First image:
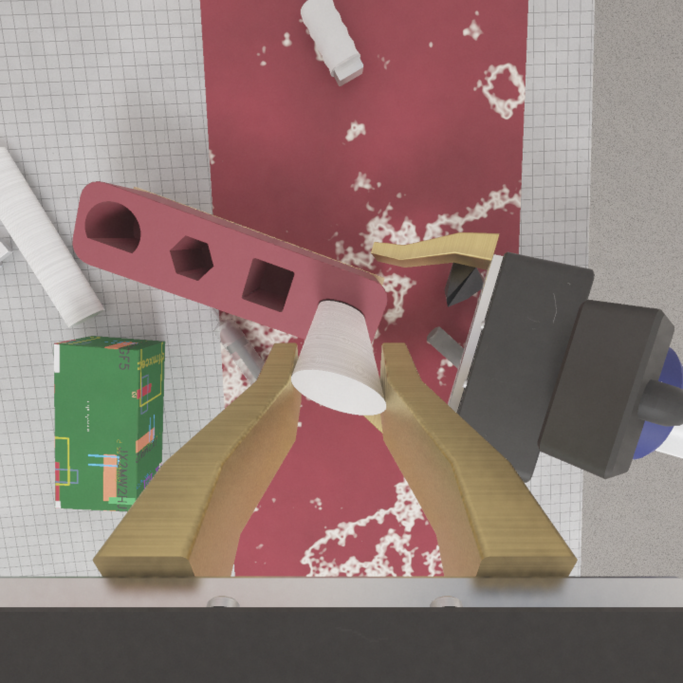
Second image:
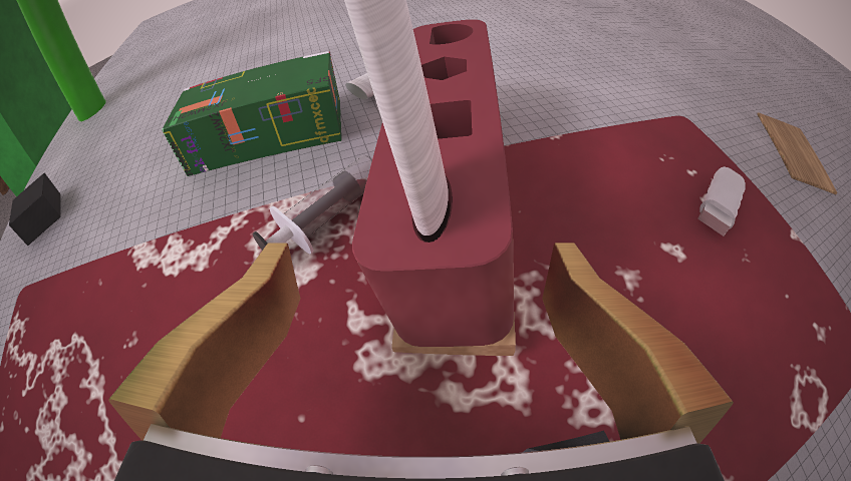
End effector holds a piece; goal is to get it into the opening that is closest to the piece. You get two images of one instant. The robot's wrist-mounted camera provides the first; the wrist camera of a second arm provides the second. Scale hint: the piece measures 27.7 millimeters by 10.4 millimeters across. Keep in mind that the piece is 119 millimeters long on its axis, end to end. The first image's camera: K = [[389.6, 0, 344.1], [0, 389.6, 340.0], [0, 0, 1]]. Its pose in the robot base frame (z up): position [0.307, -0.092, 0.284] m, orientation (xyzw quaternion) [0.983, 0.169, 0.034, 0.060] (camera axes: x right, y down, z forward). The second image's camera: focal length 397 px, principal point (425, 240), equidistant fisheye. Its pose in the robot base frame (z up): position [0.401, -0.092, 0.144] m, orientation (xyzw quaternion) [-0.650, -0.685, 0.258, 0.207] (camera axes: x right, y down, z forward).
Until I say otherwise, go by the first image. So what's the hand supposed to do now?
It's lined up and straight, so guide it straight in.
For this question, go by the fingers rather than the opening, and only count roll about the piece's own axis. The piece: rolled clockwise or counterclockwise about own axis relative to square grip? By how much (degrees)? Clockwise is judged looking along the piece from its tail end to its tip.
20 degrees clockwise
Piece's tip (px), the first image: (341, 312)
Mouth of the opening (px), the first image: (341, 311)
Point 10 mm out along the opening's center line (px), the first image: (341, 314)
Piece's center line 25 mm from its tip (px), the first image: (341, 321)
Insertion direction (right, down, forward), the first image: [0.00, -0.25, 0.97]
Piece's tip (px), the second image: (430, 199)
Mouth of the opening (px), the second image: (432, 203)
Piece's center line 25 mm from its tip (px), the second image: (412, 130)
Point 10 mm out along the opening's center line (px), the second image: (425, 179)
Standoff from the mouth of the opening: 2.2 mm
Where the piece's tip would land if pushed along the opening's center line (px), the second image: (432, 204)
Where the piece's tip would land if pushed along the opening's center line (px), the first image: (341, 311)
